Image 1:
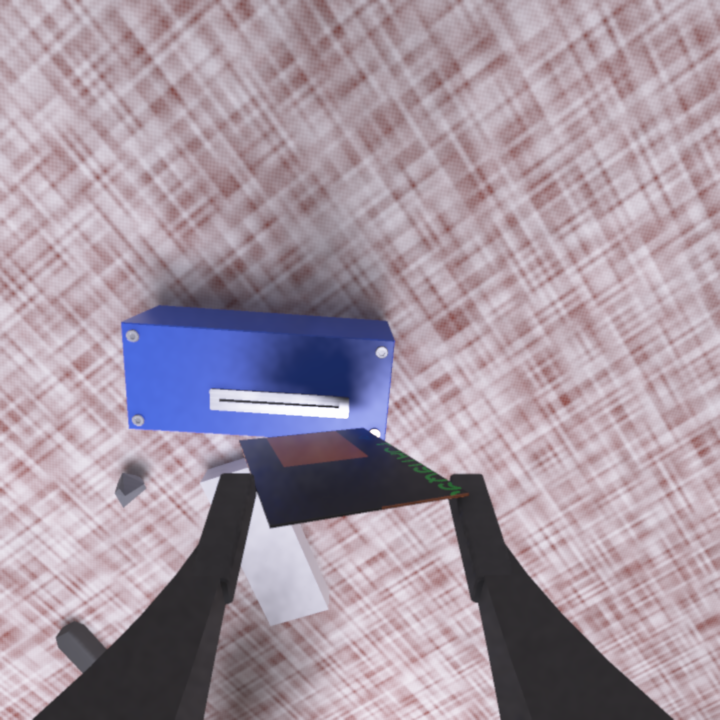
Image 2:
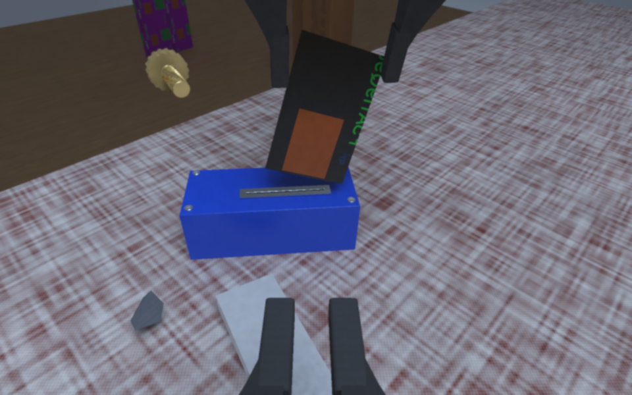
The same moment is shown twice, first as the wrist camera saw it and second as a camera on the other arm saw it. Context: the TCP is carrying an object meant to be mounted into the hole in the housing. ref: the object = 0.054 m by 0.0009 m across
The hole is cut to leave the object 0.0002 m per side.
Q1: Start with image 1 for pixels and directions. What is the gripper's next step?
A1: Swing the object's tail end 14 degrees left and 17 degrees away from the camera, pivoting on its leading end. Turn it 3 degrees clockwise, as seen from its tail end. Shift the object 14.0 mm left and 3.4 mm toward the camera. Then slide it straight in.
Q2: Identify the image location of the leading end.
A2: (303, 434)
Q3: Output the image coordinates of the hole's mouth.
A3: (279, 403)
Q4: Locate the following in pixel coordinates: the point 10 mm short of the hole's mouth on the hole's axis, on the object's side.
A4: (276, 412)
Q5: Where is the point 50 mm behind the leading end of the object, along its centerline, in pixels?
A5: (336, 468)
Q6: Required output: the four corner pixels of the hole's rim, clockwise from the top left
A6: (222, 398), (336, 405), (336, 408), (222, 401)
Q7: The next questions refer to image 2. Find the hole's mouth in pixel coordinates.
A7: (285, 191)
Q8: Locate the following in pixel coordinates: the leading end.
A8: (304, 176)
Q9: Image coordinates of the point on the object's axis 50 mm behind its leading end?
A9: (327, 103)
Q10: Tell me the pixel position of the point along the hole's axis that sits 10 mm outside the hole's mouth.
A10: (285, 179)
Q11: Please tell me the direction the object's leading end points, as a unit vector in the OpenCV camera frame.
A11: [-0.29, 0.87, 0.39]
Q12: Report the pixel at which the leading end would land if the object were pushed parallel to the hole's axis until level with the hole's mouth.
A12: (304, 196)
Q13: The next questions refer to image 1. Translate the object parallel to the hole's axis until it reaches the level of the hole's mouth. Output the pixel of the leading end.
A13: (307, 418)
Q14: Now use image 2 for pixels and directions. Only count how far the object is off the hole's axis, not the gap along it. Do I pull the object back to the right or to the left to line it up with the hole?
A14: left
